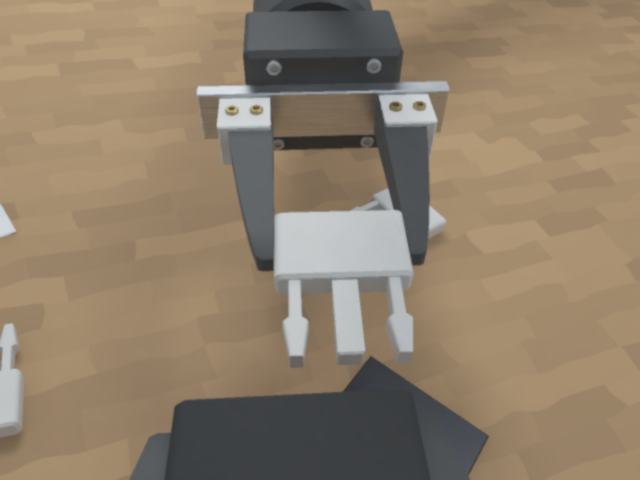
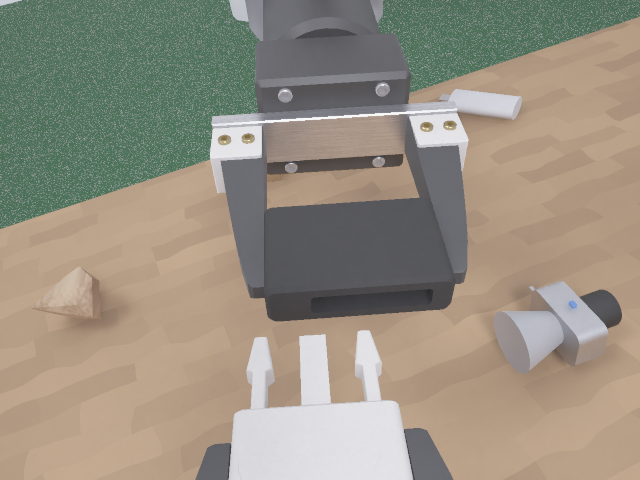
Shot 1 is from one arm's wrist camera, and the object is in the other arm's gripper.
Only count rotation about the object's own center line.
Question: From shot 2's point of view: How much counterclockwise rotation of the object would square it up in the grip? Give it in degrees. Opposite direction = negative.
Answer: 0.1
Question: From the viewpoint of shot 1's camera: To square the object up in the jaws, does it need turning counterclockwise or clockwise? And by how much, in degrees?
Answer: 0.1 degrees clockwise
